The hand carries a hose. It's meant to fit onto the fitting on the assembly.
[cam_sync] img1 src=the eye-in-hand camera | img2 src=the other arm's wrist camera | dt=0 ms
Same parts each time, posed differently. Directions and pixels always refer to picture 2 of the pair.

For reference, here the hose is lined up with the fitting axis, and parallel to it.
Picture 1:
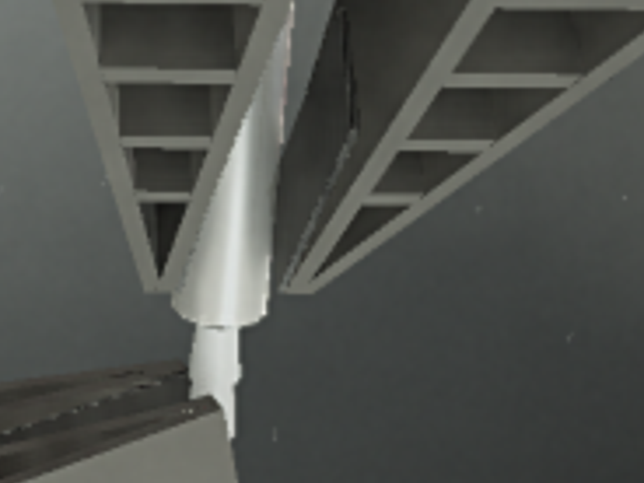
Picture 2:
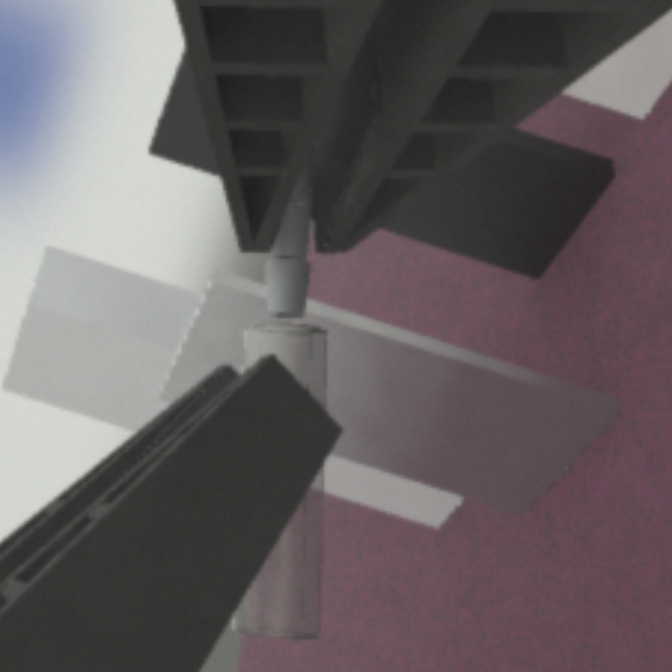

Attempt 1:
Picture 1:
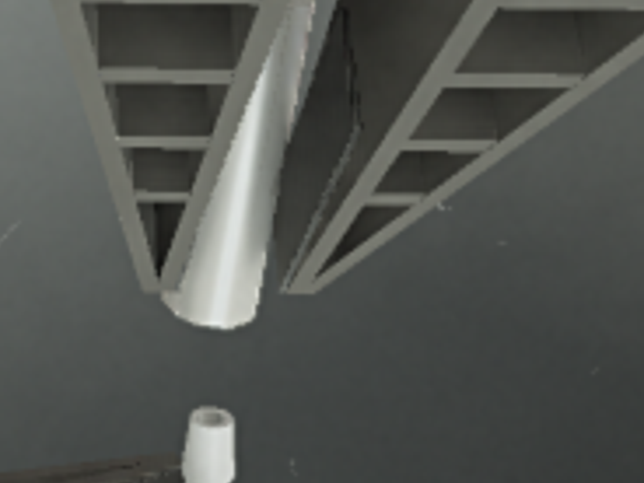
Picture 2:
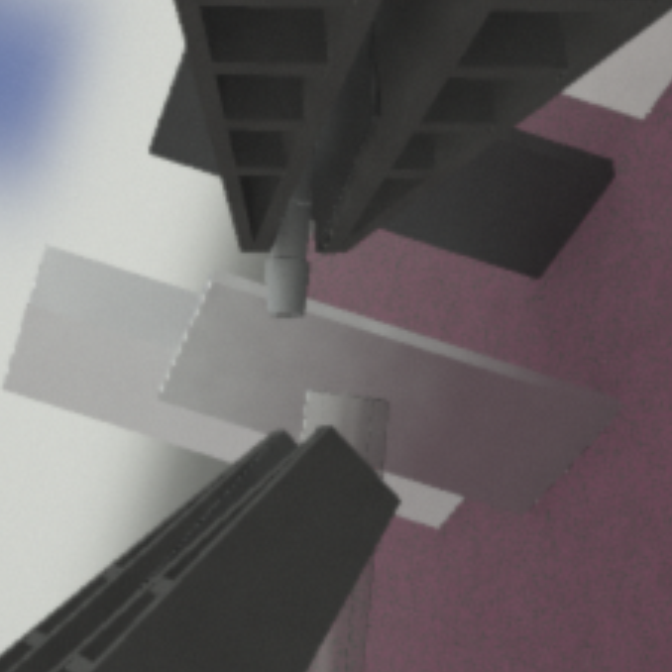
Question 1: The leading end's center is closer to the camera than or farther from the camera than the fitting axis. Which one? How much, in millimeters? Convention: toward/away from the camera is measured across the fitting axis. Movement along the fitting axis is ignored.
3.7 mm farther

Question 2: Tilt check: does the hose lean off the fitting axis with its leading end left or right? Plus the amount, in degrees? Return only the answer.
4.6 degrees right

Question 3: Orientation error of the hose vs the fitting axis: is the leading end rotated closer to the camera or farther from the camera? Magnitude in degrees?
3.1 degrees closer

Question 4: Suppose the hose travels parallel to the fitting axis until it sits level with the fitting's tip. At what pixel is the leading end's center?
(350, 322)

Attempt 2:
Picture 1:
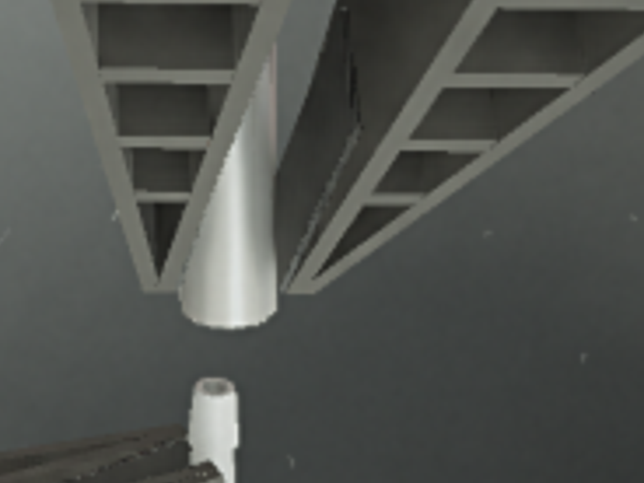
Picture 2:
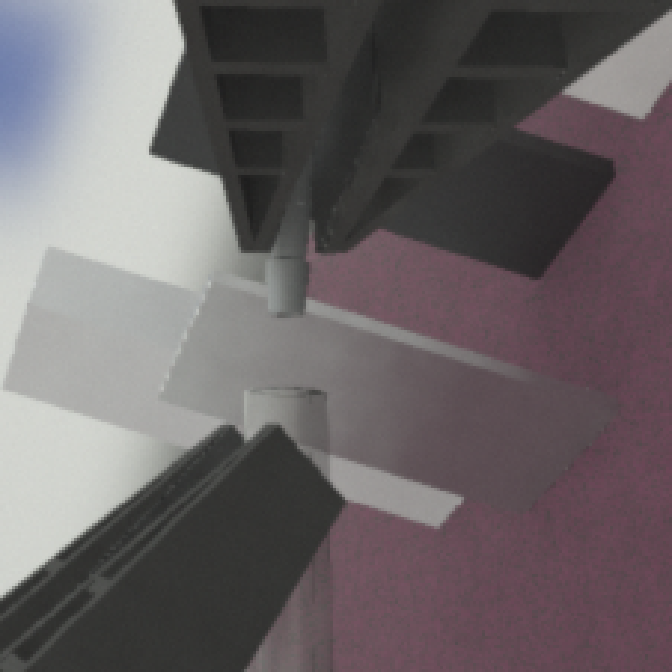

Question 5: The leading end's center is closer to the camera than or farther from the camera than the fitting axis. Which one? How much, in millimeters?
1.4 mm farther

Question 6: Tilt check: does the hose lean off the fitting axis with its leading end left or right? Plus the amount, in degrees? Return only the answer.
2.4 degrees left

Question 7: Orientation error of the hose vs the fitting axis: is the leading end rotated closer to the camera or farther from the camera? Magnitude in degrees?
2.2 degrees farther

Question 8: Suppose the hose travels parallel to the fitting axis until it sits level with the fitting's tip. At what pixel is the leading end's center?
(288, 317)
